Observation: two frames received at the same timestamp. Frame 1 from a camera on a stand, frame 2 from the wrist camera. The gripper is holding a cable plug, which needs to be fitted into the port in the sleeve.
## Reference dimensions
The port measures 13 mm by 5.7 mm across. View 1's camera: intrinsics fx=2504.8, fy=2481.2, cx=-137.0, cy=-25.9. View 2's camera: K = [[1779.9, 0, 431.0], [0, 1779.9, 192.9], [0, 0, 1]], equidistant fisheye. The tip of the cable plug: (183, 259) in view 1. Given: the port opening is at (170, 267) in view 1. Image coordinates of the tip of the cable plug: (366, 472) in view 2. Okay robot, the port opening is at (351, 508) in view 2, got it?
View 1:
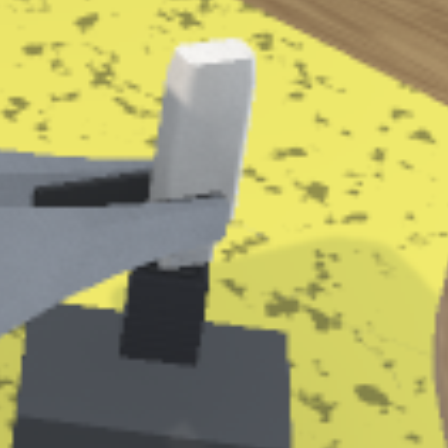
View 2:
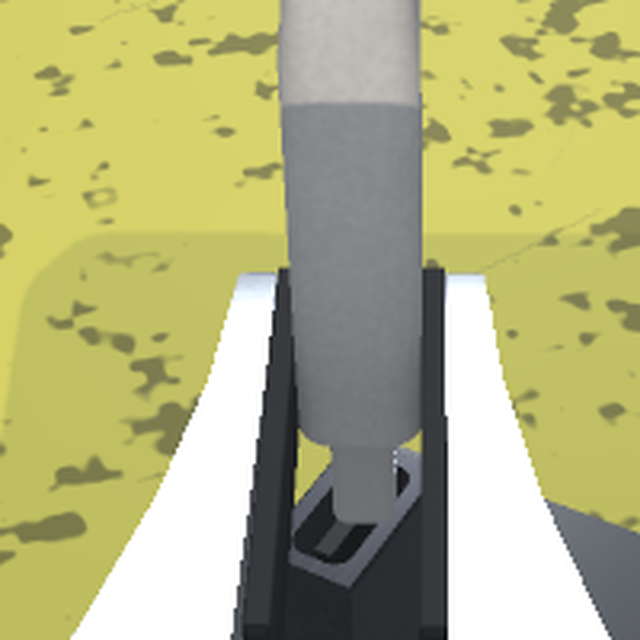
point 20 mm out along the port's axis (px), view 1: (182, 188)
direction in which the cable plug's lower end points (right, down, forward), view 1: [-0.07, 0.88, 0.46]
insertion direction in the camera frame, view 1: [-0.07, 0.88, 0.46]
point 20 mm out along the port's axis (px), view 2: (344, 331)
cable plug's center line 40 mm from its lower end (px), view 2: (353, 75)
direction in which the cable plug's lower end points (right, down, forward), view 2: [0.00, 0.81, 0.59]
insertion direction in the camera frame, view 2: [0.00, 0.81, 0.59]
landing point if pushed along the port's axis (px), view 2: (366, 491)
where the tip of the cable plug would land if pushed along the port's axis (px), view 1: (181, 268)
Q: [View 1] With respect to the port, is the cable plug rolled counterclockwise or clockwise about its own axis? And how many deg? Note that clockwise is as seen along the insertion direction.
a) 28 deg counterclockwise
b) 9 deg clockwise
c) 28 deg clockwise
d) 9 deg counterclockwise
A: a
